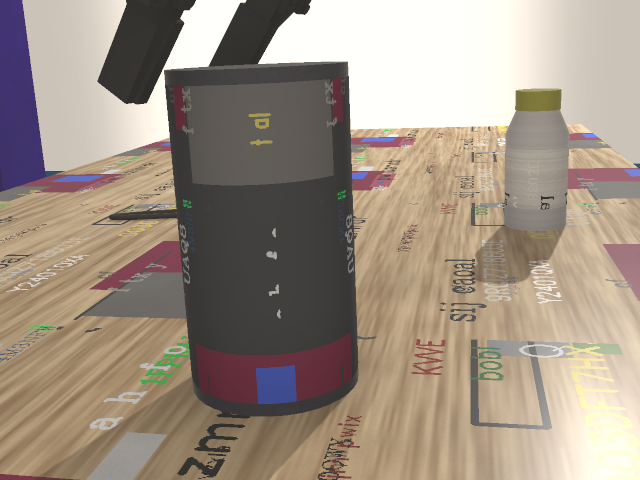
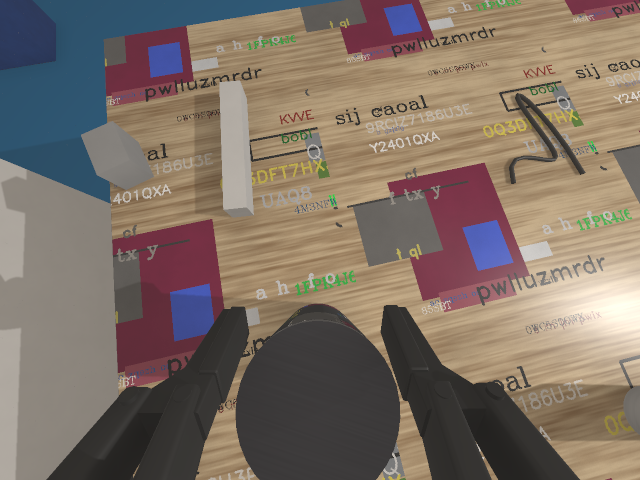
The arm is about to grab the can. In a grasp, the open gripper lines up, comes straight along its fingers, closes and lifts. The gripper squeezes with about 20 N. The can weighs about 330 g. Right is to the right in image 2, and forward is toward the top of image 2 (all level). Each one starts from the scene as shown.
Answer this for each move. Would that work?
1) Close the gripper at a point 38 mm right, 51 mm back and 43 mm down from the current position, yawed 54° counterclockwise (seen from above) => No
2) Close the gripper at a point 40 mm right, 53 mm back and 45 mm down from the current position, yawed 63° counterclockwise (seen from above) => No
